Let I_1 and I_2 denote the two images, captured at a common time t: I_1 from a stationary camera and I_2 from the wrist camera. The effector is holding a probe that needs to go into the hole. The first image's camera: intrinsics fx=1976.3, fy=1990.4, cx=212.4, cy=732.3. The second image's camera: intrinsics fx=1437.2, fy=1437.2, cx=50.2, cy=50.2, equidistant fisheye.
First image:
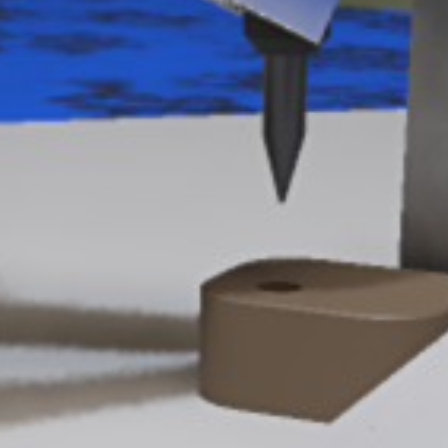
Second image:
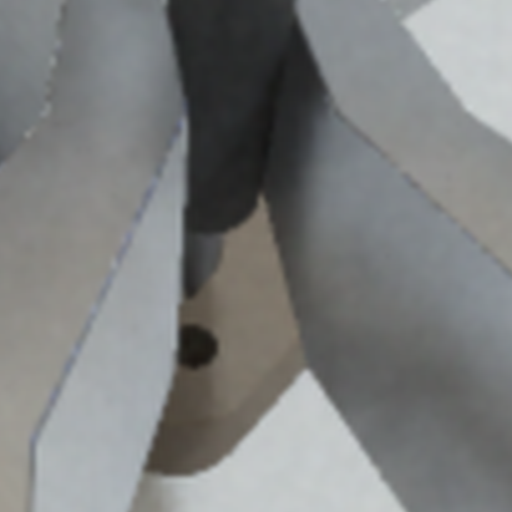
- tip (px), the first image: (281, 202)
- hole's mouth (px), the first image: (279, 286)
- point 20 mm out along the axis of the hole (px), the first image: (284, 122)
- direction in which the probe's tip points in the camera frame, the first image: [-0.02, 0.90, 0.43]
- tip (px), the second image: (189, 297)
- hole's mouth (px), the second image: (192, 346)
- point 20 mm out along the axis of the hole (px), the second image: (208, 249)
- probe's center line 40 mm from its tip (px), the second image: (225, 50)
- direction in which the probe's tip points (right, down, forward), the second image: [0.00, 0.66, 0.75]
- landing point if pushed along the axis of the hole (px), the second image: (182, 344)
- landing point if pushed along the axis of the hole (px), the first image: (279, 284)
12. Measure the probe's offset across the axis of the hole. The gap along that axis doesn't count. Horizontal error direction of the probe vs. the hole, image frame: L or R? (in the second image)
L
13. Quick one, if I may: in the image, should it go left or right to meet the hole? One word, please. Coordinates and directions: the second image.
right
